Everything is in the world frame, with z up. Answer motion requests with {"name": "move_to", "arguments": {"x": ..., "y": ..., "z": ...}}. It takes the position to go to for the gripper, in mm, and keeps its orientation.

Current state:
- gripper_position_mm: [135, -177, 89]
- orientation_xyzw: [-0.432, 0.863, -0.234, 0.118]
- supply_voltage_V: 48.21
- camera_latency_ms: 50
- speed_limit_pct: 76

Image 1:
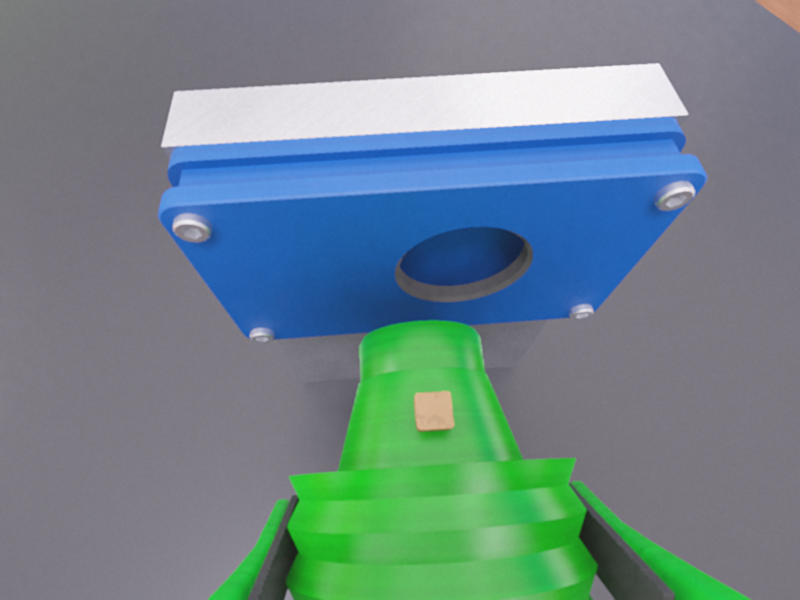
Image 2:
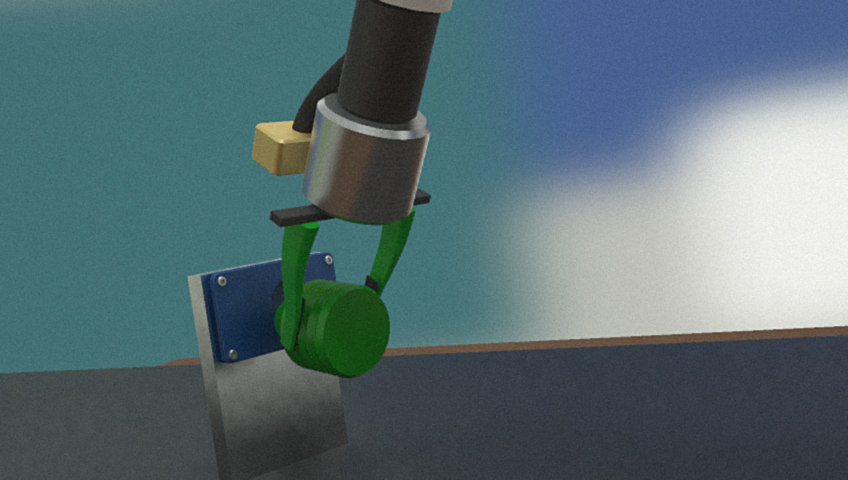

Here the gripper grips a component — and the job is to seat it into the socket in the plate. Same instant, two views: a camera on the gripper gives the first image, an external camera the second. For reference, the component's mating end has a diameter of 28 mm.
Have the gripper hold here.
{"name": "move_to", "arguments": {"x": 135, "y": -177, "z": 89}}
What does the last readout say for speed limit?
76%
